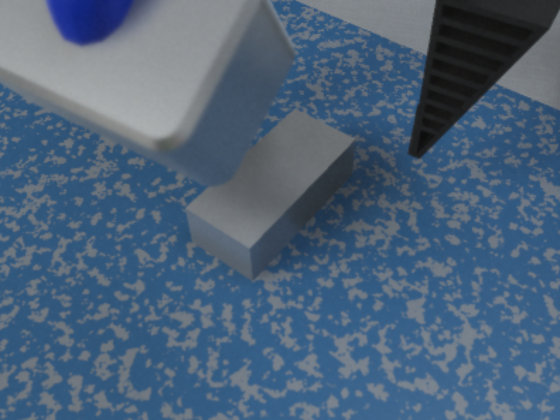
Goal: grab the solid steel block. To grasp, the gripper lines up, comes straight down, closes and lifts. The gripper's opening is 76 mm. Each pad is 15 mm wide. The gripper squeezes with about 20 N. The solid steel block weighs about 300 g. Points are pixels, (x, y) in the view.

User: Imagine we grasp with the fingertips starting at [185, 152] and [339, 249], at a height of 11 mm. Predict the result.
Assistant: It's held firmly, and lifts cleanly.
